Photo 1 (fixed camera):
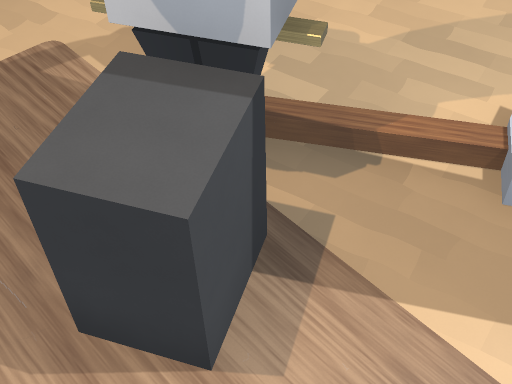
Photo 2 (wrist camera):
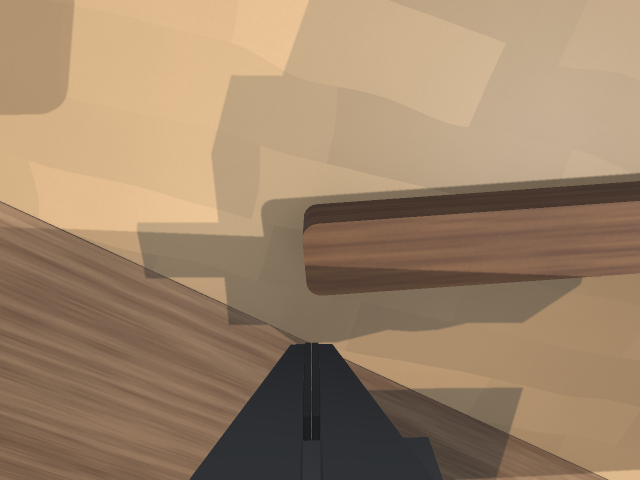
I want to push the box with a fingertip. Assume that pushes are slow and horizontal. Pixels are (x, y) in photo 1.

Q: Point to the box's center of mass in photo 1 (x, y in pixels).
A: (165, 211)
